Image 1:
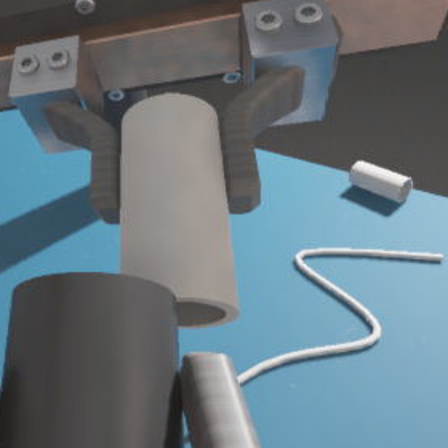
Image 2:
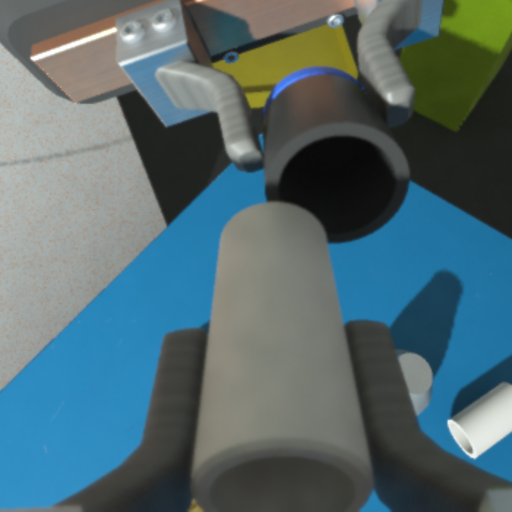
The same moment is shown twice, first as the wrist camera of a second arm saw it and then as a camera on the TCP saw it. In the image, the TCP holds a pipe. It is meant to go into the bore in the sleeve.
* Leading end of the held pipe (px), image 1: (178, 314)
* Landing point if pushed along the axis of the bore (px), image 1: (178, 317)
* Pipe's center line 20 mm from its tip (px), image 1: (173, 219)
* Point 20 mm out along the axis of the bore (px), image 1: (96, 197)
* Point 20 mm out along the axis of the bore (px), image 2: (357, 258)
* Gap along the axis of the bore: 0.5 mm
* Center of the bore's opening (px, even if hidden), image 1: (93, 299)
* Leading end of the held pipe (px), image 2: (273, 245)
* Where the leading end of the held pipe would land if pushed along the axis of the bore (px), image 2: (273, 244)
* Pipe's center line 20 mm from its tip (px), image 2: (276, 324)
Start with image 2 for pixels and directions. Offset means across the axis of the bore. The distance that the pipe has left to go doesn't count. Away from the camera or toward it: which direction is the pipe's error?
Away from the camera.
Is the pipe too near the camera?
No
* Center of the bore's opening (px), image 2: (337, 187)
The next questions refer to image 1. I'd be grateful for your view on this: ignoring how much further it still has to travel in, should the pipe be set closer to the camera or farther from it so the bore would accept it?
closer
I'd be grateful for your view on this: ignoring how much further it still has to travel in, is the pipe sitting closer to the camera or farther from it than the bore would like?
farther
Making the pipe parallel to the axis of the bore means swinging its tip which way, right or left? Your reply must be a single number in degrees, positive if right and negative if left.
0.8
